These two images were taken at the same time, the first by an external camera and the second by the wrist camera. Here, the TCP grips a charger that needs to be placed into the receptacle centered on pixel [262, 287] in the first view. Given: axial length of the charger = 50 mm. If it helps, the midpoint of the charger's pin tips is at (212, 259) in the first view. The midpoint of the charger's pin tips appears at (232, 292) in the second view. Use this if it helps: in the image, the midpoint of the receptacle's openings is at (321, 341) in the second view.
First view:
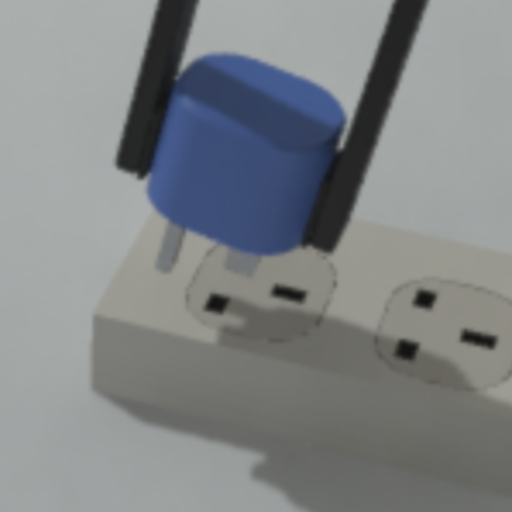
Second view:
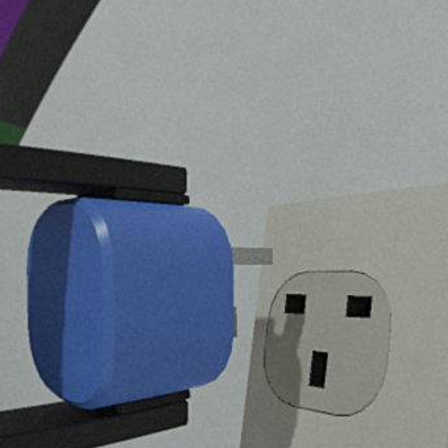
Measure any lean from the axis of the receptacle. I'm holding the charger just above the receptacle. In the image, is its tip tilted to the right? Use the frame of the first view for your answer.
No

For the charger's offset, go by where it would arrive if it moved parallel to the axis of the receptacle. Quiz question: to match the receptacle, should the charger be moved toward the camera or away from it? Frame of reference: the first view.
Away from it

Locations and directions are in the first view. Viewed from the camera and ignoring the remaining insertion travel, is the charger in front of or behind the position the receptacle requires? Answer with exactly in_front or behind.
in_front

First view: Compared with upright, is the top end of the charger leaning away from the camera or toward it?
away

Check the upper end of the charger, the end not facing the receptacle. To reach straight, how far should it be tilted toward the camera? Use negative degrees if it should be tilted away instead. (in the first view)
3°

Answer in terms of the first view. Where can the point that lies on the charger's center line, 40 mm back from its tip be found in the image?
(252, 131)

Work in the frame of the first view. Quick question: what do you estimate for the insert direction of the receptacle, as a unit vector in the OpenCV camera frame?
[-0.05, 0.80, 0.60]

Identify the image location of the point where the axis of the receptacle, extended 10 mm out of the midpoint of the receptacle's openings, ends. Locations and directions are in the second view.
(295, 338)

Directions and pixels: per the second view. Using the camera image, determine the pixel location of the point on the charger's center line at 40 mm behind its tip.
(101, 300)

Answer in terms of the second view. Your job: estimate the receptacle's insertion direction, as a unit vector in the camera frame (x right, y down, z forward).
[0.74, 0.18, 0.65]

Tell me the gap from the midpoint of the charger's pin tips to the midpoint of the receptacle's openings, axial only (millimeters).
18.7 mm

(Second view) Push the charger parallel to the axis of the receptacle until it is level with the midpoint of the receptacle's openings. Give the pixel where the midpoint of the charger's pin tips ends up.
(282, 301)

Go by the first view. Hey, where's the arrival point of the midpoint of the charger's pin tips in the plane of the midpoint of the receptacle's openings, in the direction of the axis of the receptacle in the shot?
(209, 314)
